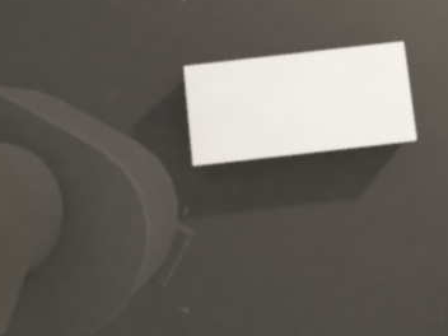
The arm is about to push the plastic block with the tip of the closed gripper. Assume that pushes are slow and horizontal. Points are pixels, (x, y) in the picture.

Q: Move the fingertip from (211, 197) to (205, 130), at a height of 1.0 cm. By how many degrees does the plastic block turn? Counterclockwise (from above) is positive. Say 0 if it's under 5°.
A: -16
